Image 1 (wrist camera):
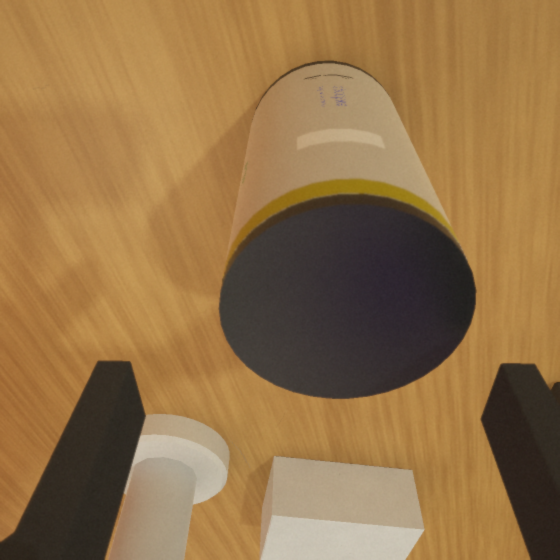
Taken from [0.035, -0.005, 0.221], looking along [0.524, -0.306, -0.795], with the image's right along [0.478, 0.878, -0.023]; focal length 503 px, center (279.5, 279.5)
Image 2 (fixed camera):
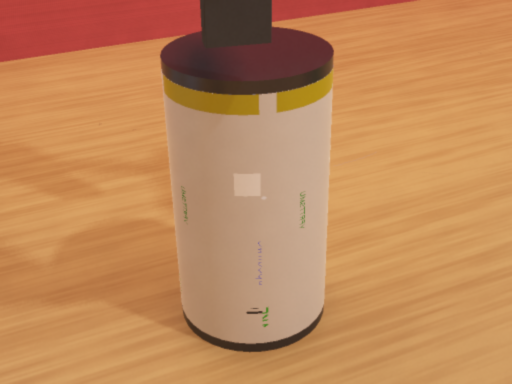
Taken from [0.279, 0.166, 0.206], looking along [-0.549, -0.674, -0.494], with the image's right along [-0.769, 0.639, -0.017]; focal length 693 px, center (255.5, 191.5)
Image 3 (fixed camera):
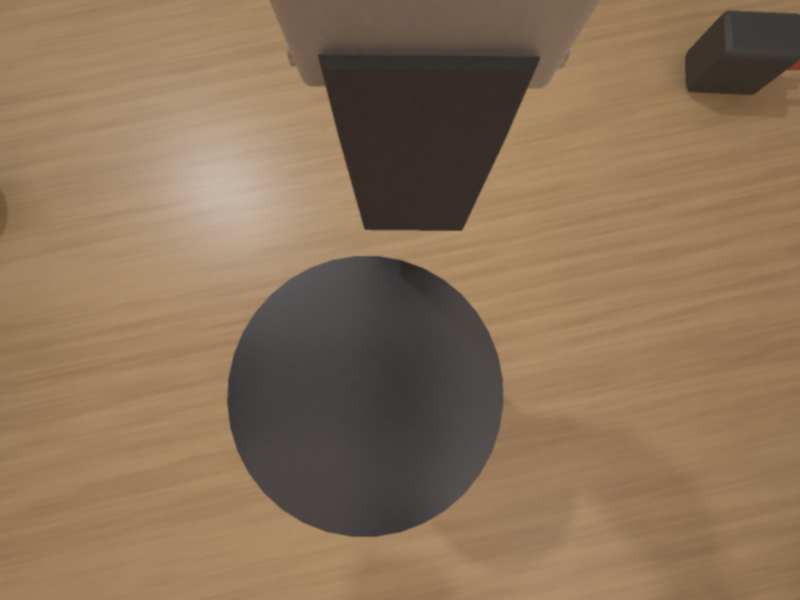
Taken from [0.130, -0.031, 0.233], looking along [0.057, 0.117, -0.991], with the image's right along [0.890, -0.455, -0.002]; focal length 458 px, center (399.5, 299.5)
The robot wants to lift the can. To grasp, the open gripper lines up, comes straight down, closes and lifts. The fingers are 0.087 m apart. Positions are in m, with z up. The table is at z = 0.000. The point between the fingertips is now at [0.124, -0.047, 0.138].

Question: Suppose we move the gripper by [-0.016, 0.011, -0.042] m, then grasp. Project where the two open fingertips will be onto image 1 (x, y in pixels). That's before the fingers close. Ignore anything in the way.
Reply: [169, 236] and [468, 236]

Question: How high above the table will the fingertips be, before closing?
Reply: 0.096 m

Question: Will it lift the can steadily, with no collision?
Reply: Yes

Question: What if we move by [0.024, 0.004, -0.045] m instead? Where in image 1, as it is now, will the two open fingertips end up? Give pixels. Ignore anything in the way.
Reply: [223, 325] and [478, 326]

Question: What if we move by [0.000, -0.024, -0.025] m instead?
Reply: [96, 350] and [383, 352]
